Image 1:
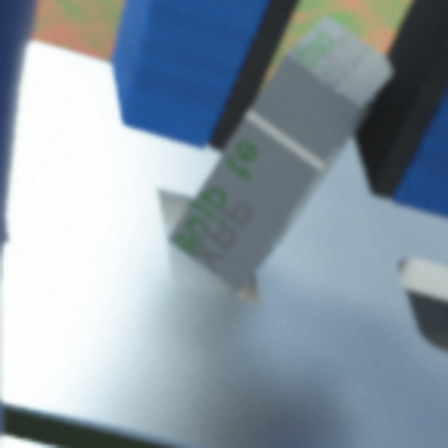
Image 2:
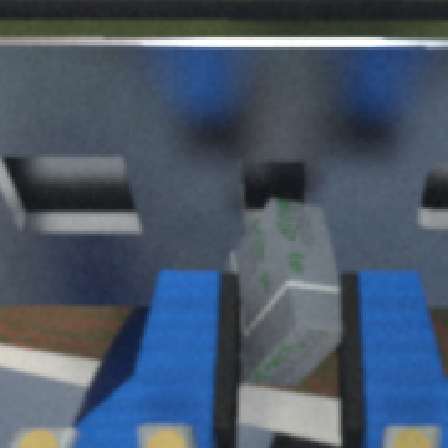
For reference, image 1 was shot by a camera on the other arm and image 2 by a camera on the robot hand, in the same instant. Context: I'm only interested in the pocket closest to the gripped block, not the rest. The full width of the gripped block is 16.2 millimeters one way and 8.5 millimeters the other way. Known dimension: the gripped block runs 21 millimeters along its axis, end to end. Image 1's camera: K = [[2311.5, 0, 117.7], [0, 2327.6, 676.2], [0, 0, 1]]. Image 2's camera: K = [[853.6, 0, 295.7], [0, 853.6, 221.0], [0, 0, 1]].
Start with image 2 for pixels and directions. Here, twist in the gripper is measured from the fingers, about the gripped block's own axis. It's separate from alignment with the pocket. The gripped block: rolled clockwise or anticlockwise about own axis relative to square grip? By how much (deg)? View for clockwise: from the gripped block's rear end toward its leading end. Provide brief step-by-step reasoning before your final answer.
Across its leading end, its midline runs from [247, 229] to [296, 237]
Square in the fingers, that would run from [245, 237] to [300, 230]
So it's rolled about 27° clockwise
Answer: 27 degrees clockwise
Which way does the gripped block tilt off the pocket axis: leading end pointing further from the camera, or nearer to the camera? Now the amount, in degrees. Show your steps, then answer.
Leading end at [272, 233]
20 mm back along its center line: [294, 349]
If it were straight, that would be at [270, 353]
The difference has a component of 2.4 px nearer to the camera
At about 3.13 px/mm, that's 2.4 / 3.13 = 0.8 mm
Its rear end leans asin(0.8 / 20) = 2° that way, so its leading end points further from the camera
Answer: 2 degrees further
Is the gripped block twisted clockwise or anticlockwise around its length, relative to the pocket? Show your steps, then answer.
Across its leading end, its midline runs from [247, 229] to [296, 237]
Matched to the pocket, that would run from [245, 237] to [300, 230]
So it's rolled about 27° clockwise
Answer: clockwise
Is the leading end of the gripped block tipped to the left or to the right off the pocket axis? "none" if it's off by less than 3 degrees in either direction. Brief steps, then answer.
Leading end at [272, 233]
20 mm back along its center line: [294, 349]
If it were straight, that would be at [270, 353]
The difference has a component of 23.6 px to the right
At about 7.15 px/mm, that's 23.6 / 7.15 = 3.3 mm
Its rear end leans asin(3.3 / 20) = 9° that way, so its leading end points to the left
Answer: left
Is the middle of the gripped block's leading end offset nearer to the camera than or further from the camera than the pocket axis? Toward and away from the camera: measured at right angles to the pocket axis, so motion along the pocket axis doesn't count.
further
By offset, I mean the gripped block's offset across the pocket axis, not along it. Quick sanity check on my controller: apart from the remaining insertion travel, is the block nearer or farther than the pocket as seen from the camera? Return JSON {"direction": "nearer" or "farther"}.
{"direction": "farther"}
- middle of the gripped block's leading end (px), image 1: [225, 241]
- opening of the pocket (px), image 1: [207, 244]
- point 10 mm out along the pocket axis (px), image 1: [245, 160]
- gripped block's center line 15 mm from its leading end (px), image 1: [307, 116]
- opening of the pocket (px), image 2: [273, 197]
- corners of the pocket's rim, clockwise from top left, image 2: [239, 162], [305, 162], [303, 229], [244, 229]
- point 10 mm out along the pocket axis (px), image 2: [272, 253]
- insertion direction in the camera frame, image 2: [0.00, -0.83, 0.56]
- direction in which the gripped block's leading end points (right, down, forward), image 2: [-0.17, -0.80, 0.58]
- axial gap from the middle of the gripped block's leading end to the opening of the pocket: 3.5 mm
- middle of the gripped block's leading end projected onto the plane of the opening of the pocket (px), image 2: [273, 214]
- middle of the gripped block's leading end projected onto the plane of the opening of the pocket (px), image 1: [212, 270]
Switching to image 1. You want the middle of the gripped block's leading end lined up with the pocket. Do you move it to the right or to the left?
left
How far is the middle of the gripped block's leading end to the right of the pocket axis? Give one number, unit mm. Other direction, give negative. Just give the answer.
1.5
